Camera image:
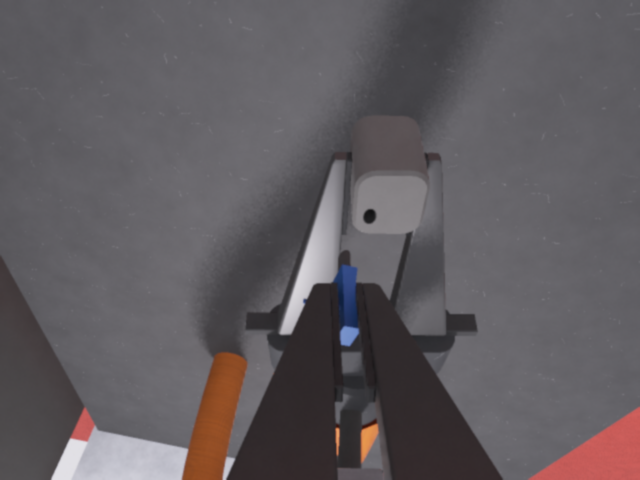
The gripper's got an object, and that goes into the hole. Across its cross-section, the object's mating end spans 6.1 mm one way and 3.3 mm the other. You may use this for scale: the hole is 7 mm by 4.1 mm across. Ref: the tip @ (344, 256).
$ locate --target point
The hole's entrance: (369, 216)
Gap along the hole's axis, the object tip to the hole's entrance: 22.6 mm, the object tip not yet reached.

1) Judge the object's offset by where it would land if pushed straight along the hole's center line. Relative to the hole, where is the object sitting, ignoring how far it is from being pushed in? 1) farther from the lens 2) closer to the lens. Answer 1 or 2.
2
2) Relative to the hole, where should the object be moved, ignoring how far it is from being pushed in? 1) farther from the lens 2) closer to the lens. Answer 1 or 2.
1
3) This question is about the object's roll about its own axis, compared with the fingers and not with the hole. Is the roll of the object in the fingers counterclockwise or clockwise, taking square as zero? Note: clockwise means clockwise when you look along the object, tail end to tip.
clockwise
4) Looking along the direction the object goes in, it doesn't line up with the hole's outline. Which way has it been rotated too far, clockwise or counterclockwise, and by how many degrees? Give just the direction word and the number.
clockwise 17
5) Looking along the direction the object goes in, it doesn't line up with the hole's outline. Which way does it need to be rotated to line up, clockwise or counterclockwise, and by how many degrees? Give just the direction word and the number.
counterclockwise 17
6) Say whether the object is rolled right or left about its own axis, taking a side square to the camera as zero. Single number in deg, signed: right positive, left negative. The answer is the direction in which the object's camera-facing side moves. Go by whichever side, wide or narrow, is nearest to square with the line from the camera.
21
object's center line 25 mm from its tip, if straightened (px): (346, 327)
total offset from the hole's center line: 11.3 mm
